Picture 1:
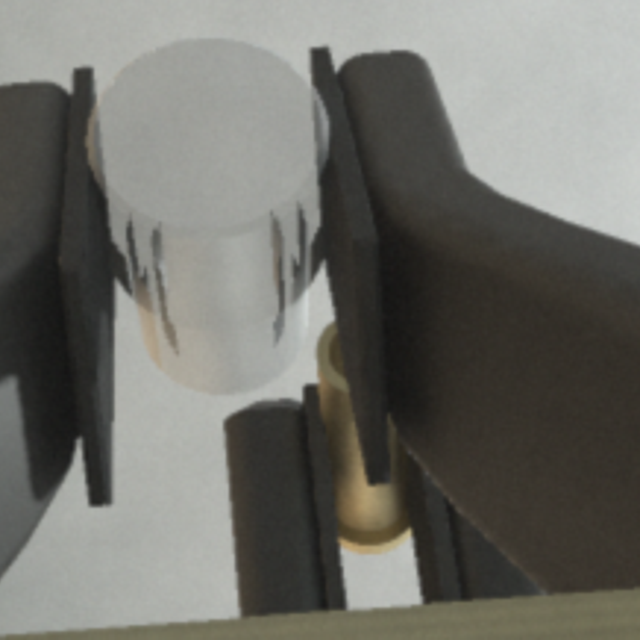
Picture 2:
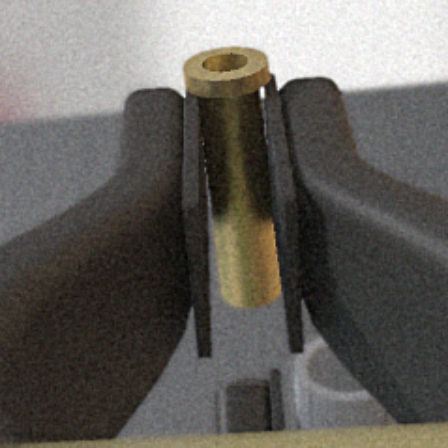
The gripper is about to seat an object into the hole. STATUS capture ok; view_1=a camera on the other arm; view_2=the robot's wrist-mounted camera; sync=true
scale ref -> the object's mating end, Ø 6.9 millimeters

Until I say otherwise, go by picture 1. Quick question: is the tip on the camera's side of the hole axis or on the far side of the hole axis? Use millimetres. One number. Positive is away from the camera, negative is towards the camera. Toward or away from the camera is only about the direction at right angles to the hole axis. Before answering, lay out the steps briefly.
Picture 1: tip at (360, 352), hole at (223, 317)
Picture 2: tip at (251, 290), hole at (346, 365)
Let g be the gap along the axis, d the offset away from picture 1's camera, and s the offset to the right in picture 1
s ≈ 10.1 mm
In picture 1 it looks 3.5 mm out along the axis: 0.48 g - 0.88 d + 0.07 s = 3.5
In picture 2 it looks 8.1 mm out along the axis: 0.8 g + 0.6 d - 0.11 s = 8.1
Solving: g = 9.9 mm, d = 2.2 mm
Final answer: 2.2
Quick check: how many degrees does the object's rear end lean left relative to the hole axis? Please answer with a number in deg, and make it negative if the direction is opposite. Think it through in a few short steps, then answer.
Tip at (360, 352)
20 mm back along its center line: (365, 463)
If it were straight, that would be at (357, 463)
The difference has a component of 8.6 px right
At about 11.77 px/mm, that's 8.6 / 11.77 = 0.7 mm
Its rear end leans asin(0.7 / 20) = 2° that way, so its tip points left
Final answer: -2
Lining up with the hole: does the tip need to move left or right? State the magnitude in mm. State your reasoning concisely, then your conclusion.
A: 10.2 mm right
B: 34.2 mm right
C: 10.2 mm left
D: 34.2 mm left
Tip at (360, 352), hole at (223, 317)
Gap along the axis ≈ 9.9 mm
Pushed straight in, it lands at (362, 288)
Its miss has a component of 139.9 px right
Scale that way ≈ 13.78 px/mm
Offset = 139.9 / 13.78 = 10.2 mm
Final answer: C
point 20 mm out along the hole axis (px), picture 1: (234, 438)
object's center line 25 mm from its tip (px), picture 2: (228, 91)
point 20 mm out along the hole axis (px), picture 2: (339, 213)
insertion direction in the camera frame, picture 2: [0.09, 0.94, 0.33]
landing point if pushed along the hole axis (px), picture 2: (256, 362)
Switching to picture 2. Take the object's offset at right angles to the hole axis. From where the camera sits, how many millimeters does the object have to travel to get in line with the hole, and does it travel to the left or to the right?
10.4 mm, to the right
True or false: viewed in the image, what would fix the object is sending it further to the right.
True
